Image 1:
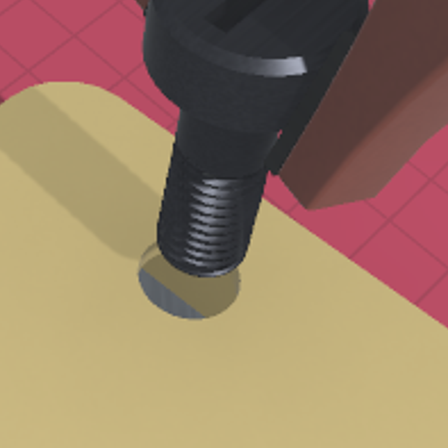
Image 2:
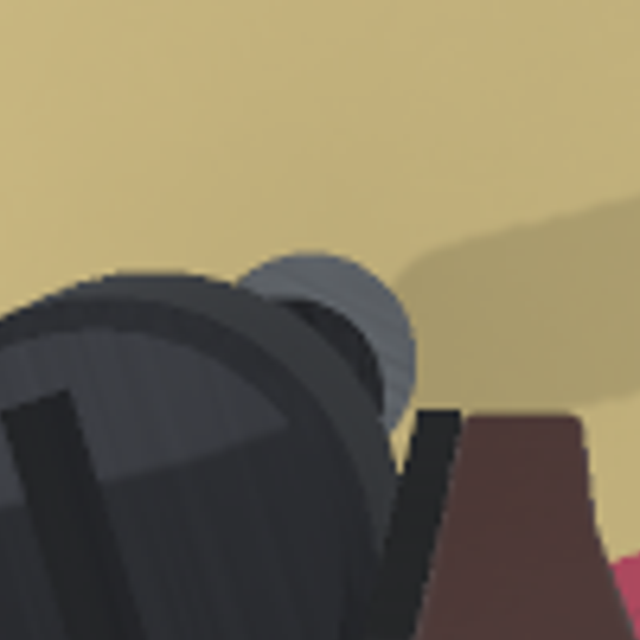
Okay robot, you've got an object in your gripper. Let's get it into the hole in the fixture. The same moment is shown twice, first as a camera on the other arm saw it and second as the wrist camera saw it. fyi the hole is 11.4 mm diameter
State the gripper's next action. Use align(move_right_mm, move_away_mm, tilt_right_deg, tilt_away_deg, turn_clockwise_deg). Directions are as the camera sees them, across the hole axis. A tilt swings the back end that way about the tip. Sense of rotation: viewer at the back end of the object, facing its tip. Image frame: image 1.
align(-0.4, -0.4, 0, 0, 0)
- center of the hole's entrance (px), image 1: [188, 275]
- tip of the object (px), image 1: [200, 241]
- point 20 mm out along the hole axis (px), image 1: [213, 167]
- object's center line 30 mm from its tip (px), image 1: [243, 59]
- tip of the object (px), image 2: [288, 395]
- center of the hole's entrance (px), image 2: [307, 363]
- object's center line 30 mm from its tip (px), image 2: [153, 526]
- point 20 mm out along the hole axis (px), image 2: [235, 430]
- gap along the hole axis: 6.3 mm
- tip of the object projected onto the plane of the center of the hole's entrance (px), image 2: [308, 375]
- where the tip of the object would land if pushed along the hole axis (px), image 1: [193, 273]
